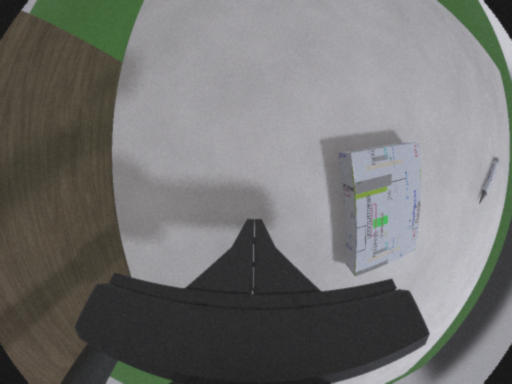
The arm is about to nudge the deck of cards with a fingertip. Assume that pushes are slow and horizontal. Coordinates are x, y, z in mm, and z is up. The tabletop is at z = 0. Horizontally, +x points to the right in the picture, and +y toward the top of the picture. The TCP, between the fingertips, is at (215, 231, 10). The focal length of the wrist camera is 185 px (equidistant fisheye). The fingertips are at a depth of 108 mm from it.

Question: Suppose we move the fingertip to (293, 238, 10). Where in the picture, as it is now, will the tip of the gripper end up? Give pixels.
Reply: (370, 210)

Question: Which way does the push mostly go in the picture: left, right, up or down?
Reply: right

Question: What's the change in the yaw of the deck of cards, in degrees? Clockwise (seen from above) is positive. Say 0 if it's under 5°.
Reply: 0
